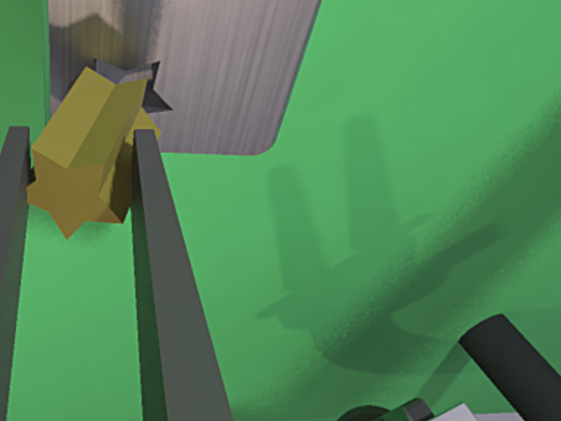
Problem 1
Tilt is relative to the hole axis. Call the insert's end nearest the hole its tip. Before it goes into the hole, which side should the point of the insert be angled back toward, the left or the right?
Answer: It should be angled back toward the left.
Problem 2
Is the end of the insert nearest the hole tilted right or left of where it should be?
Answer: right
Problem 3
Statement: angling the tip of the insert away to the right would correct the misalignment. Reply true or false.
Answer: false
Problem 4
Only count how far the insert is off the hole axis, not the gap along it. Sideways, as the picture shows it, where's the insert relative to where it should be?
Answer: Too far left
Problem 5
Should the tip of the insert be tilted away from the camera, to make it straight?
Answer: No
